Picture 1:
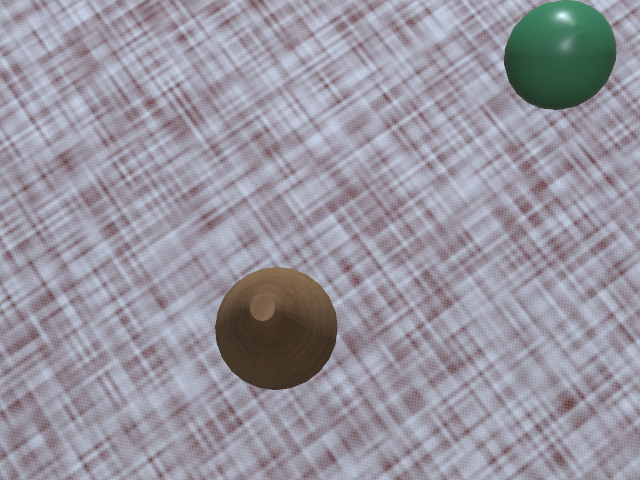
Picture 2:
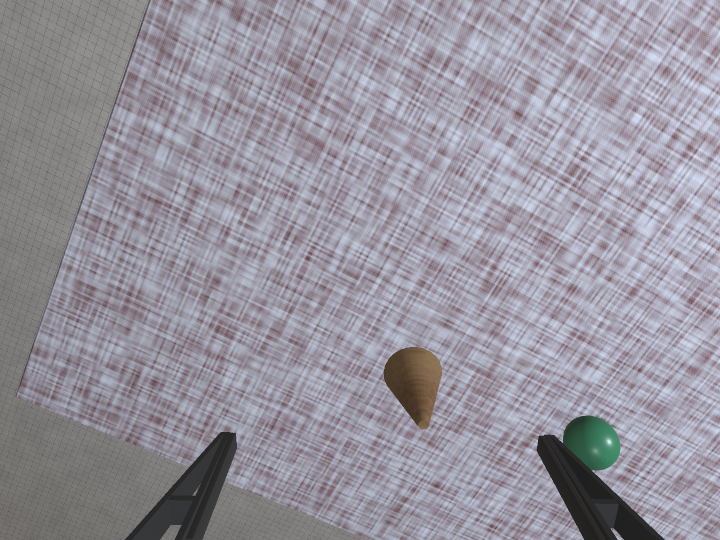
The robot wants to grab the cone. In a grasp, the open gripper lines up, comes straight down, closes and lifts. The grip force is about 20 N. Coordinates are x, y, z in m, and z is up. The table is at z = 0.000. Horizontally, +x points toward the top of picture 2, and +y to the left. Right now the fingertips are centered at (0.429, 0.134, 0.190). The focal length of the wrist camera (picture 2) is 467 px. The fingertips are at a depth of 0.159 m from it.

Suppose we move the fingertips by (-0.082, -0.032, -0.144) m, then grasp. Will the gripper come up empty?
No.

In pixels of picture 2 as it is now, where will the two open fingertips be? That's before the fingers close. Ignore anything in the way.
(346, 404) and (494, 406)

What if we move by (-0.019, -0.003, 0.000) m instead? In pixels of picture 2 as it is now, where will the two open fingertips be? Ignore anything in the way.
(248, 486) and (538, 488)

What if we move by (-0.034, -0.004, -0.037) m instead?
(273, 451) and (506, 453)

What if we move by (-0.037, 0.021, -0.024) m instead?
(208, 477) and (455, 479)

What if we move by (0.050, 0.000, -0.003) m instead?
(226, 300) and (552, 303)
